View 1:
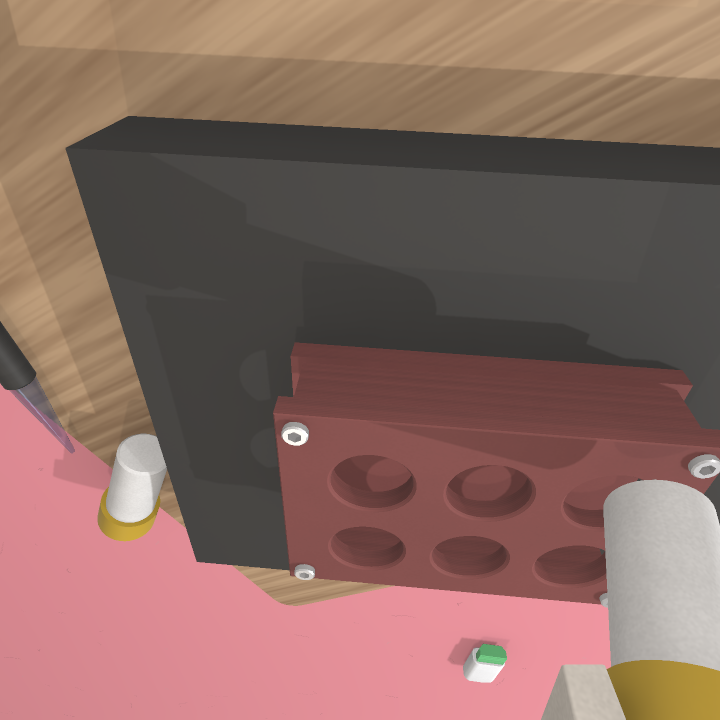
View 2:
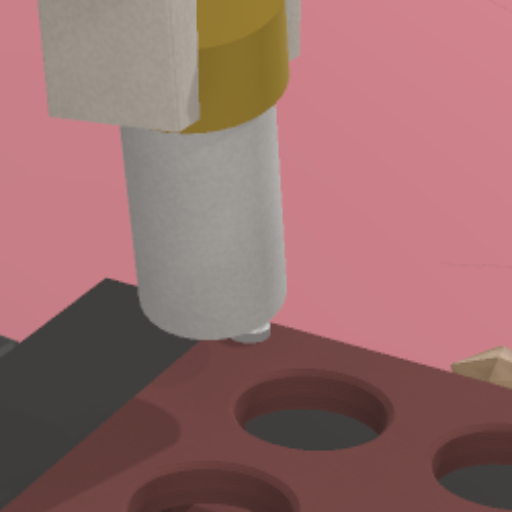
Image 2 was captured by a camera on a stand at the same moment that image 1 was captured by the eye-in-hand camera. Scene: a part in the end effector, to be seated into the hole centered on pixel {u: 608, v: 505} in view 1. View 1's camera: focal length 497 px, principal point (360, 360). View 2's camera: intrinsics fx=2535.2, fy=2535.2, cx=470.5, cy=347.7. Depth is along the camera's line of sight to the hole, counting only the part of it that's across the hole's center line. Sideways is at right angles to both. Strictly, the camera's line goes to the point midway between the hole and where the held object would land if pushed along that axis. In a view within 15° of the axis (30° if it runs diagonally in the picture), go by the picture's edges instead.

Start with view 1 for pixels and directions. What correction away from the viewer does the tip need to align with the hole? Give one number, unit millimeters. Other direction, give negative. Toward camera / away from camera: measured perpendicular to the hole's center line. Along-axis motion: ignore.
14.3

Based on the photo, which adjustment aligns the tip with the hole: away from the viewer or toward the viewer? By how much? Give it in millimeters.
14.3 mm away

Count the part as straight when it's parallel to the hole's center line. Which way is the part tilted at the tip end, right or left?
Right

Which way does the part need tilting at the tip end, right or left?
Left

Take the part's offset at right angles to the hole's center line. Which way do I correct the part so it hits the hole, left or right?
left

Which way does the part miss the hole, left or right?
right
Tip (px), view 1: (656, 509)
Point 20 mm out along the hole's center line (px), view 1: (635, 575)
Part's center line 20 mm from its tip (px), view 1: (669, 592)
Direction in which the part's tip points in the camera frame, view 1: [0.33, -0.58, 0.74]
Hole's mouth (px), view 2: (311, 408)
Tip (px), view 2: (213, 296)
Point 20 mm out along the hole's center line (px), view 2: (319, 288)
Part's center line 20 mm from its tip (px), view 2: (204, 189)
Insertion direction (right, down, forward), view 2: [-0.09, 0.88, 0.47]
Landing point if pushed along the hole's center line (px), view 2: (209, 377)
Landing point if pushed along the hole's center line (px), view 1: (635, 462)

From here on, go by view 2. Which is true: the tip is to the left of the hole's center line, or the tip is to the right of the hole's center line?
Left

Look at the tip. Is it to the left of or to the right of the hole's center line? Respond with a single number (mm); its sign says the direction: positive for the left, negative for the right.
15.4
